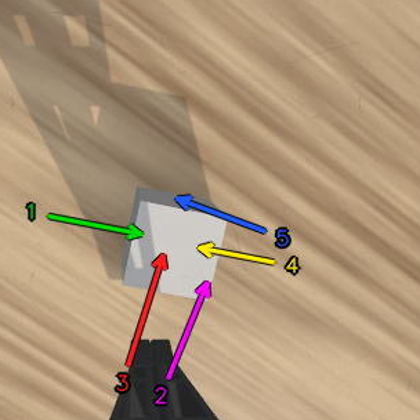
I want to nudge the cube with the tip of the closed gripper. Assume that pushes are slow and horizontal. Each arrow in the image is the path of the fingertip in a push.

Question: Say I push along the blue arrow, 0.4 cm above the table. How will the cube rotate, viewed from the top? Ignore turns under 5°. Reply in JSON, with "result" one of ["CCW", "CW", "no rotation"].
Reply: {"result": "CCW"}
